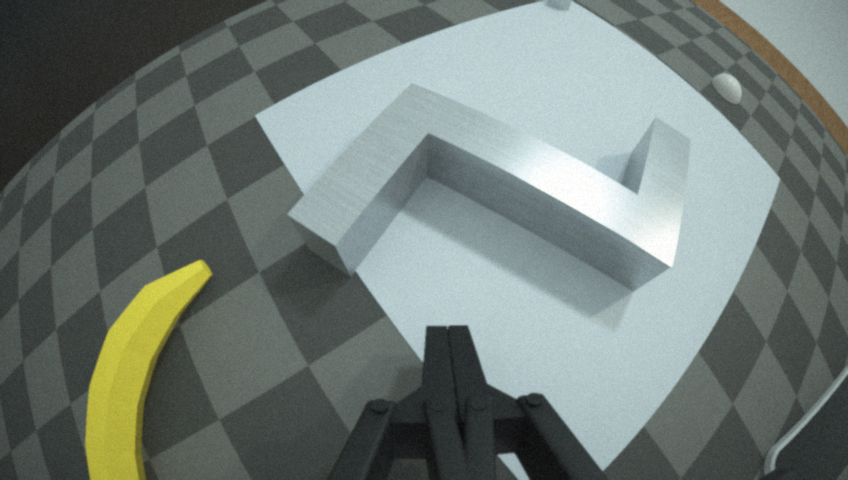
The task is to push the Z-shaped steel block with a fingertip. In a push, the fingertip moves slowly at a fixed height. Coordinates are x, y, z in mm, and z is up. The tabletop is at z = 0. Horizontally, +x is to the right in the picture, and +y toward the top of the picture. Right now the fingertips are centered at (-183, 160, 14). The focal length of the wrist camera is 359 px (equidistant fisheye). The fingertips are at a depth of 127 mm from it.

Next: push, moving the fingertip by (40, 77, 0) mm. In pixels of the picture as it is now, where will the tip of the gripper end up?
(527, 173)

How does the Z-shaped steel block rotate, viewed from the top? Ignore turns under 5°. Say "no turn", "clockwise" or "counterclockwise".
no turn
